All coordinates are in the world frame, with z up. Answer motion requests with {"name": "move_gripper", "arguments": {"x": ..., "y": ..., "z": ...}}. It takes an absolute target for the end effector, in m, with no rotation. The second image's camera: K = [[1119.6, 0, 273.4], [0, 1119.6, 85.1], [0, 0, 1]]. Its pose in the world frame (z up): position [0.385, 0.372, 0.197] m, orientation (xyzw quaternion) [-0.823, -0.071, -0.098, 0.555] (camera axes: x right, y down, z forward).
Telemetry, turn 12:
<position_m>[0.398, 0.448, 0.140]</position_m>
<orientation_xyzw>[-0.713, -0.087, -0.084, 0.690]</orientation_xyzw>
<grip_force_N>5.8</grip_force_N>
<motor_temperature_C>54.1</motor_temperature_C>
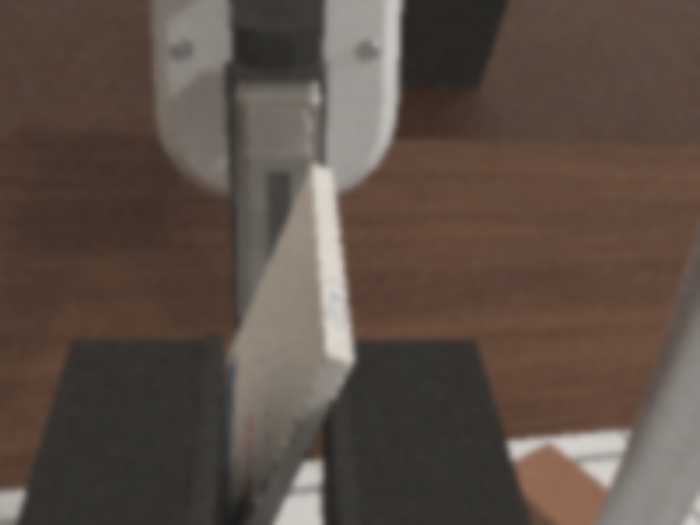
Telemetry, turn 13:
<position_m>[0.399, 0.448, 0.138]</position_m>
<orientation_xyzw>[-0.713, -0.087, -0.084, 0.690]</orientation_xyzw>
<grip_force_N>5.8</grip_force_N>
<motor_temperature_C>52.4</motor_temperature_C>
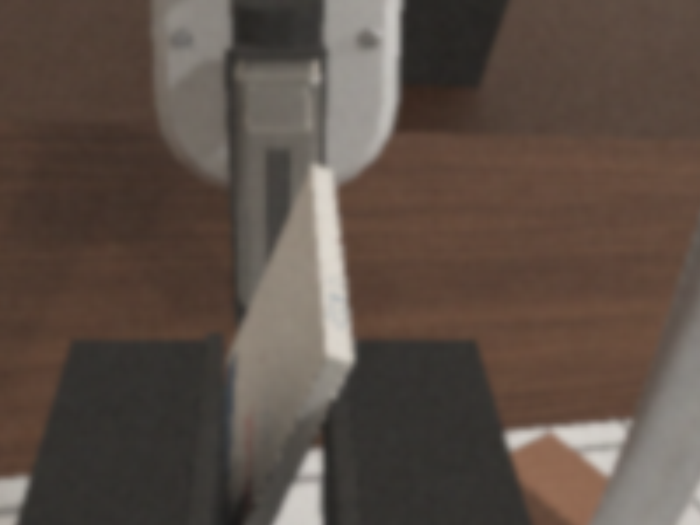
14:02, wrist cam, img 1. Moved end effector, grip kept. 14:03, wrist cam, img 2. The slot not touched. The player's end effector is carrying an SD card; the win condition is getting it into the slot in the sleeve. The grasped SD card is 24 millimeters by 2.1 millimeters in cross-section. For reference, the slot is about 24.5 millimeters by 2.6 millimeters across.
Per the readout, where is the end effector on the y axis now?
0.448 m
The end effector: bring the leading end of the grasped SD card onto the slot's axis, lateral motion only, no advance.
{"name": "move_gripper", "arguments": {"x": 0.400, "y": 0.448, "z": 0.135}}
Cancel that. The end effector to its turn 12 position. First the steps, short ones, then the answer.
Now at [0.399, 0.448, 0.138]
Move by [-0.001, 0.000, 0.002]
x: 0.399 - 0.001 = 0.398
y: 0.448 + 0.000 = 0.448
z: 0.138 + 0.002 = 0.140
Answer: {"name": "move_gripper", "arguments": {"x": 0.398, "y": 0.448, "z": 0.140}}
